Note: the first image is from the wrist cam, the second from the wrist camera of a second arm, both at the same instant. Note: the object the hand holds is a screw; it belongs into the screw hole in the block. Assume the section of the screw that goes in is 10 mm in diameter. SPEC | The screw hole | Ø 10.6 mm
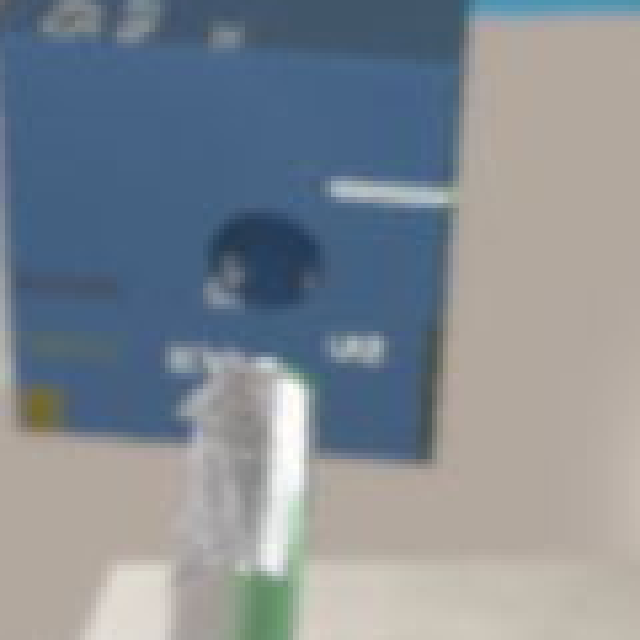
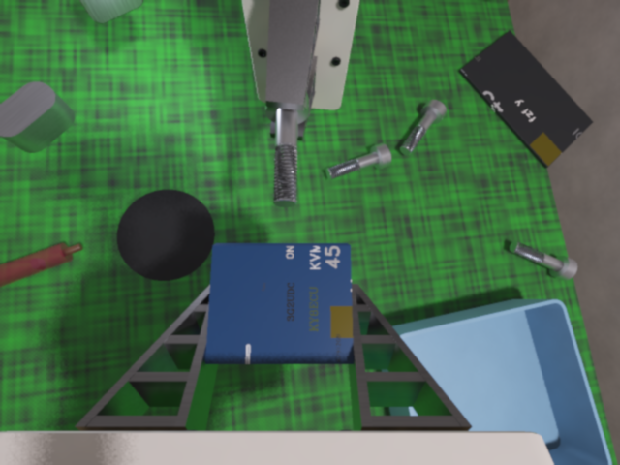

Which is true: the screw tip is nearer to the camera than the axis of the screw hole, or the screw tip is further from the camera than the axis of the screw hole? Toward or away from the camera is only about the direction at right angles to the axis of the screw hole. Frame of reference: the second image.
Further

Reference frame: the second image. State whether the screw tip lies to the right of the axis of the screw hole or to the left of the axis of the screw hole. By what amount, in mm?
Right, 0.3 mm

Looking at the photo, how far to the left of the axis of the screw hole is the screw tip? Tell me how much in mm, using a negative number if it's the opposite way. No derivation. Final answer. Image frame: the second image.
-0.3

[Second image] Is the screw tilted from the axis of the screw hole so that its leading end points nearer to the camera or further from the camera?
Nearer
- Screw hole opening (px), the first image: (266, 261)
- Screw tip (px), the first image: (260, 404)
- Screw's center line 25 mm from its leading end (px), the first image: (232, 613)
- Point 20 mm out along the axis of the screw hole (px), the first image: (236, 391)
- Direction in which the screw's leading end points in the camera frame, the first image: [0.03, -0.60, 0.80]
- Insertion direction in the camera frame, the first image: [0.08, -0.59, 0.80]
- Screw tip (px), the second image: (285, 204)
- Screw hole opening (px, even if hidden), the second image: (283, 254)
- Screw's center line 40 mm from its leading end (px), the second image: (286, 118)
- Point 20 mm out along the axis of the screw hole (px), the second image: (284, 205)
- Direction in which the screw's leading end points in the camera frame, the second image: [0.00, 0.97, -0.26]
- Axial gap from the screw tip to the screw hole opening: 21.3 mm
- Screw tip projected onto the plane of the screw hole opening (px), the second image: (284, 255)
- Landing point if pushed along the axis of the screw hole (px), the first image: (289, 264)
